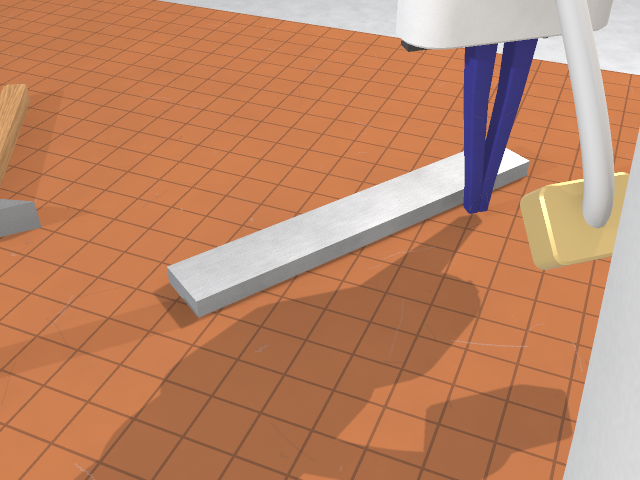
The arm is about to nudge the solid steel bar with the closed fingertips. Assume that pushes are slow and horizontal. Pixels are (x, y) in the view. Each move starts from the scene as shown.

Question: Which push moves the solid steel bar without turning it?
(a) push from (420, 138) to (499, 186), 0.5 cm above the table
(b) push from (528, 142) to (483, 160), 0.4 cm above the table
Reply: (b)
